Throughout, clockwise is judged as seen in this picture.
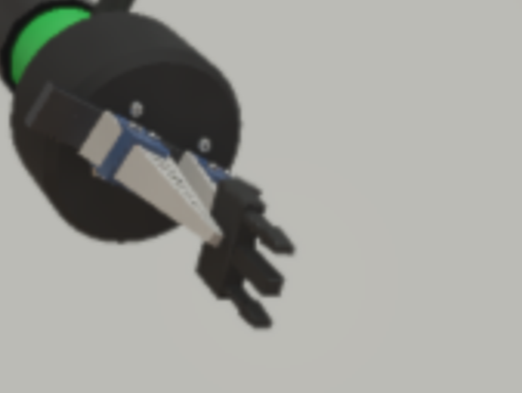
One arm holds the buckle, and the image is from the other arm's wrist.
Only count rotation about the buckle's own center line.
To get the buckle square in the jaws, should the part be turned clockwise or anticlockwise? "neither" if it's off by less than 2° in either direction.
clockwise
